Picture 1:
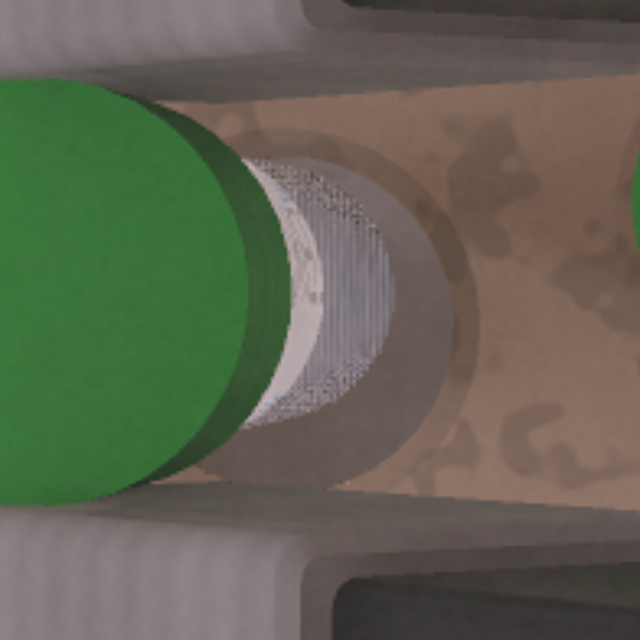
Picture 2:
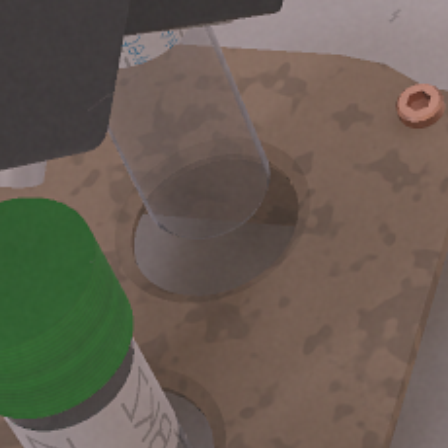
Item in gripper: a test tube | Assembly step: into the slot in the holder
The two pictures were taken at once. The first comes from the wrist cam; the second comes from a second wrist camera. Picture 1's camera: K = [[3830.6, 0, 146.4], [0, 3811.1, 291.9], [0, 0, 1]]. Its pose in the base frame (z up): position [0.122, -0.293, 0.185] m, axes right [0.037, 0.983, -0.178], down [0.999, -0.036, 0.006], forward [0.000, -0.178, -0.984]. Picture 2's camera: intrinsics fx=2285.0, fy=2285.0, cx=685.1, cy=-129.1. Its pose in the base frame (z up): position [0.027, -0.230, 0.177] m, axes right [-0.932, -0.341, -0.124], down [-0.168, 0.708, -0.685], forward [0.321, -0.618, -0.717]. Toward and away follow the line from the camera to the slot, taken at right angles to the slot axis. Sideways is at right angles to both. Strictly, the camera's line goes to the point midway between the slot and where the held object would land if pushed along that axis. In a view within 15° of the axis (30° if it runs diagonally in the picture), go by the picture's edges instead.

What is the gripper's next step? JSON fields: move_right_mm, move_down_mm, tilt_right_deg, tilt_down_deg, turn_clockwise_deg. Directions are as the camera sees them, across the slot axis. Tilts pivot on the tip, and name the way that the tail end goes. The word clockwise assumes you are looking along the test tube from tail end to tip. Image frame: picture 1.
{"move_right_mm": -0.2, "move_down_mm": 1.5, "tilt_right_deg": 0, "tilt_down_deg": 0, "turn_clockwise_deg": 0}
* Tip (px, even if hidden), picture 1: (270, 292)
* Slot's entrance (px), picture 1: (281, 325)
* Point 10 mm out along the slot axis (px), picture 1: (246, 328)
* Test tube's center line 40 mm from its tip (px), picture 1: (85, 292)
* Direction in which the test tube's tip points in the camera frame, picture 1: [0.18, 0.00, 0.98]
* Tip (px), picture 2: (210, 191)
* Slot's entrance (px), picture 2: (212, 217)
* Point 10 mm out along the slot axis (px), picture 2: (179, 148)
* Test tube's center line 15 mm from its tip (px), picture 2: (160, 81)
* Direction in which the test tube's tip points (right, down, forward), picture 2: [0.12, 0.68, 0.72]
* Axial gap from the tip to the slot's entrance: 4.7 mm
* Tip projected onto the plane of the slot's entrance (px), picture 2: (225, 223)
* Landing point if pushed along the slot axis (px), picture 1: (286, 291)

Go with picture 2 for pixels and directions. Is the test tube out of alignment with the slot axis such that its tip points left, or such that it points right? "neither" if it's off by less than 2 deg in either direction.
neither

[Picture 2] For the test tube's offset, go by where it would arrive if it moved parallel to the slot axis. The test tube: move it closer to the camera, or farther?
Farther

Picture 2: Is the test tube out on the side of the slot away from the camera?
No

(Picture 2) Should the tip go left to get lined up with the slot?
Yes

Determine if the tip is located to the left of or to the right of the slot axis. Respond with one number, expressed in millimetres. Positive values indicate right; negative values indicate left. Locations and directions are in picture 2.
0.8
